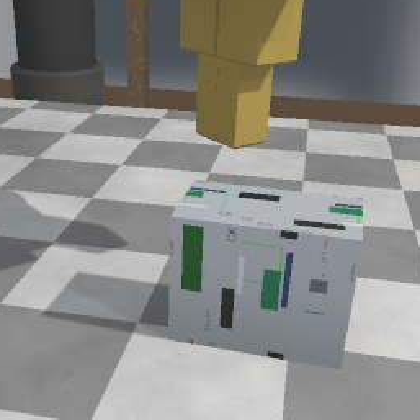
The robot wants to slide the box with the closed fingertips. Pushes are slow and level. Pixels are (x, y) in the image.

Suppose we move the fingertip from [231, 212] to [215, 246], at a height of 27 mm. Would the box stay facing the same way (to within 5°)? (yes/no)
no
